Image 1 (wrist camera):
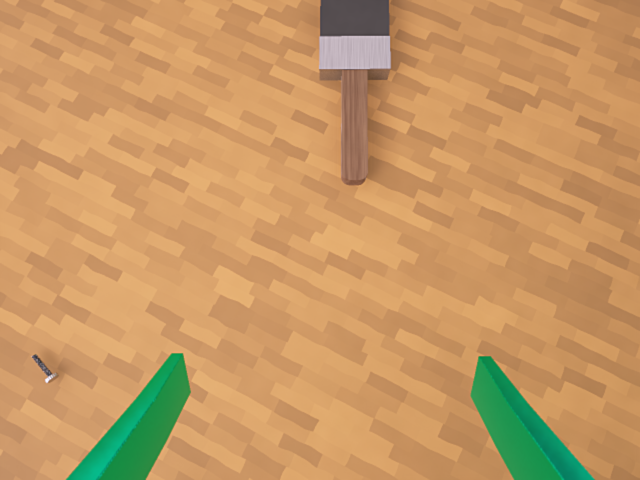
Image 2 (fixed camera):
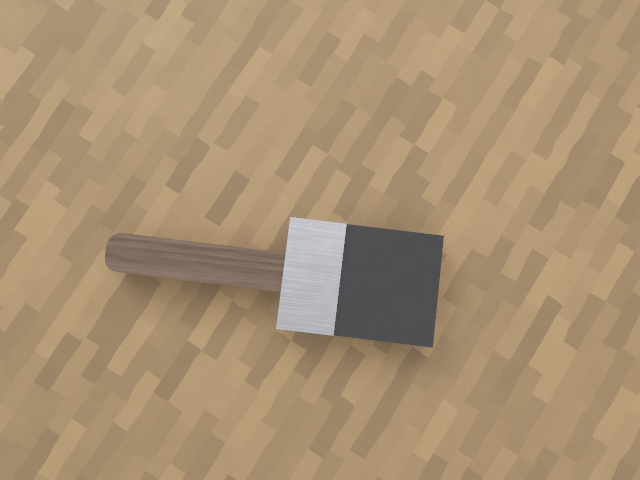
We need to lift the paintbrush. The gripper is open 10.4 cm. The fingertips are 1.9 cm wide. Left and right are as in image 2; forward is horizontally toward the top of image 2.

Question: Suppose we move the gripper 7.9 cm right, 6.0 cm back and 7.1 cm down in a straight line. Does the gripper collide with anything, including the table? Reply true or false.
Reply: false
